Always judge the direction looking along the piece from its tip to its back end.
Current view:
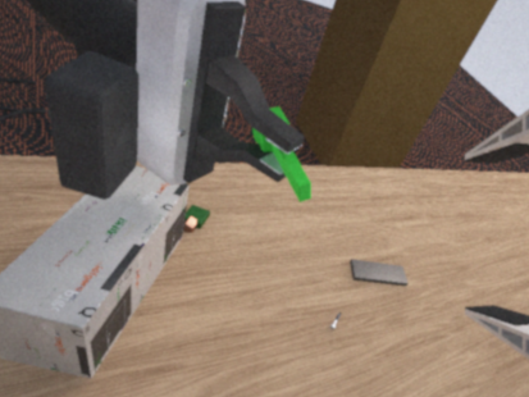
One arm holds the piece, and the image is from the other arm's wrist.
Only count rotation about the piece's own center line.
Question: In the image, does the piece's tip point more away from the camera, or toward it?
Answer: toward
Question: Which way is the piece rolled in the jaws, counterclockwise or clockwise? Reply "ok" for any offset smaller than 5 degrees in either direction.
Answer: counterclockwise
